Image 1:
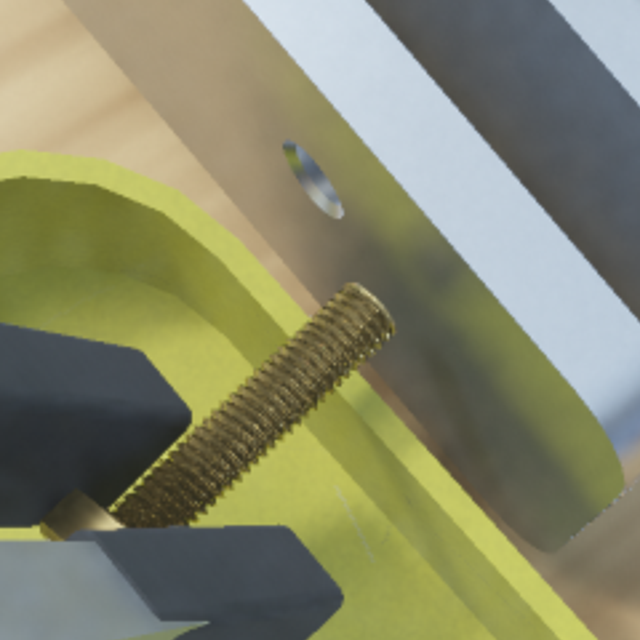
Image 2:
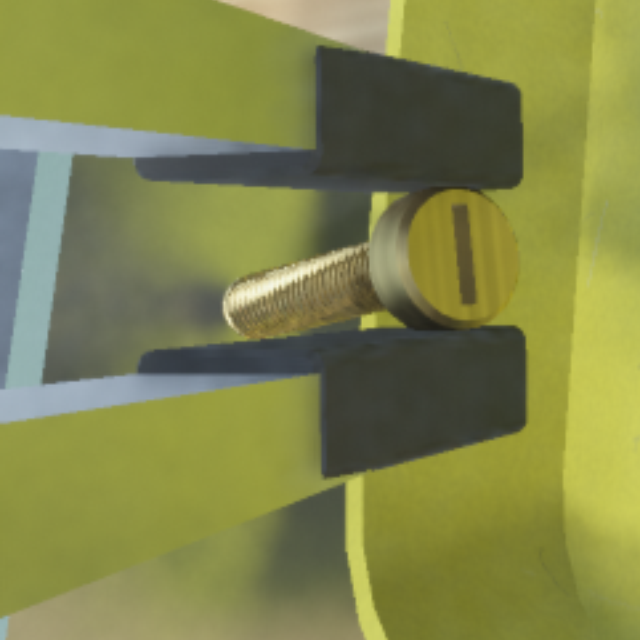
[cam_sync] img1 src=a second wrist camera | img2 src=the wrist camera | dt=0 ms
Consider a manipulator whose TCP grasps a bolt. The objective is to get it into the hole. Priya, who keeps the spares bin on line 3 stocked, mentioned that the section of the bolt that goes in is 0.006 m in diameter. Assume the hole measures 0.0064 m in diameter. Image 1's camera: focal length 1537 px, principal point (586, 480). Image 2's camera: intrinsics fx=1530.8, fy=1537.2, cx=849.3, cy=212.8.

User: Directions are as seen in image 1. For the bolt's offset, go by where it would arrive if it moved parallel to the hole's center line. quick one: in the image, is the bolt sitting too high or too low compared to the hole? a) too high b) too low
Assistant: b
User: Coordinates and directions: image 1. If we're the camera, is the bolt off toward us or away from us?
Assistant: toward us
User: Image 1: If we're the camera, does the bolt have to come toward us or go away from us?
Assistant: away from us
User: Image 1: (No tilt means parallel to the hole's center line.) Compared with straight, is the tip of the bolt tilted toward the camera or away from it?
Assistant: The tip is tilted 2° away from the camera.
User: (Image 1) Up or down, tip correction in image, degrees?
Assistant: Down 6°
